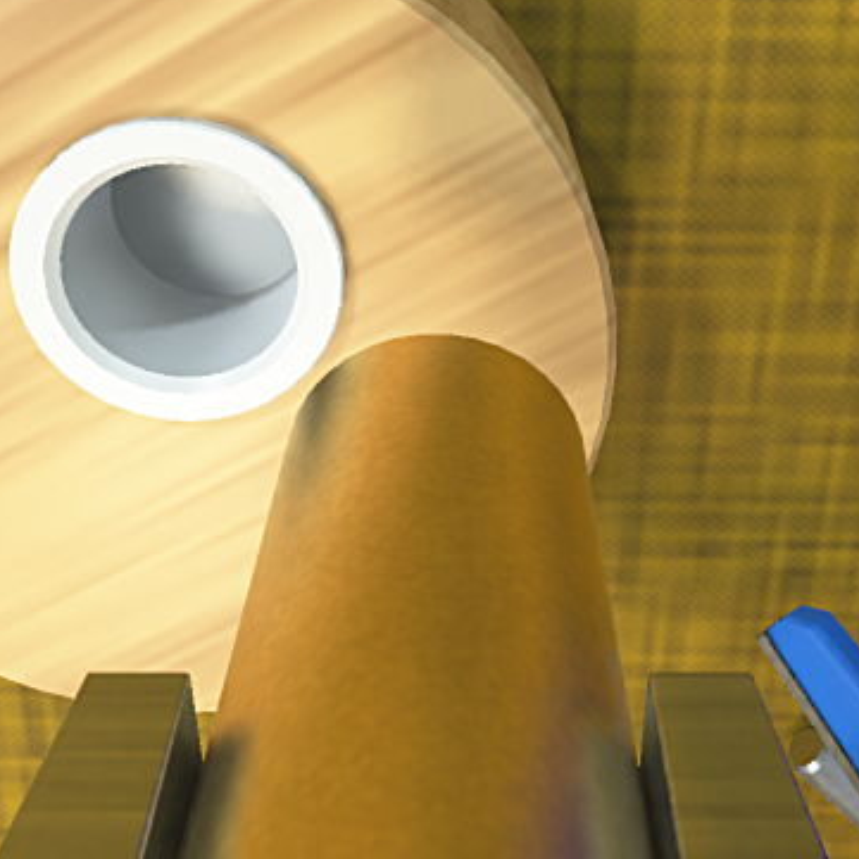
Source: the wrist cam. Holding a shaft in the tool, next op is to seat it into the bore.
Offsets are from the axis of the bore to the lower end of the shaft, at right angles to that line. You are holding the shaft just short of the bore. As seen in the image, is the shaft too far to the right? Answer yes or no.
Yes
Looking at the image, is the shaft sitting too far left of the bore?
No
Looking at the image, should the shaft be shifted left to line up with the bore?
Yes
